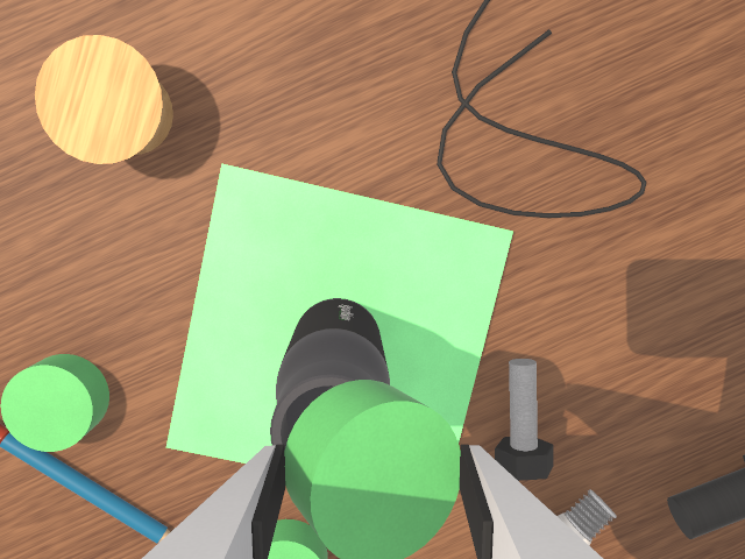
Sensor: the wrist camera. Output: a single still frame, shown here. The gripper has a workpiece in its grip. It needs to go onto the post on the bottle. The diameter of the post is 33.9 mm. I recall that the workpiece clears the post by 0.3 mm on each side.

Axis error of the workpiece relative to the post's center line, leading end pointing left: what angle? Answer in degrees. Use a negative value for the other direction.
24

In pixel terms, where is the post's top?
(329, 433)

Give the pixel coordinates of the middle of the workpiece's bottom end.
(355, 453)

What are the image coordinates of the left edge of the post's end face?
(272, 431)

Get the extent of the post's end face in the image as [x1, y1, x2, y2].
[272, 377, 386, 486]

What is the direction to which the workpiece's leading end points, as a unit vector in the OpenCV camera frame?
[-0.43, -0.11, 0.89]

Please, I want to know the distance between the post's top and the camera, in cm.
18.2 cm

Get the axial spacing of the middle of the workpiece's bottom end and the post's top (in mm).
16.1

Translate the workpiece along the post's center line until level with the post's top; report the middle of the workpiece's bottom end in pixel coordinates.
(355, 430)
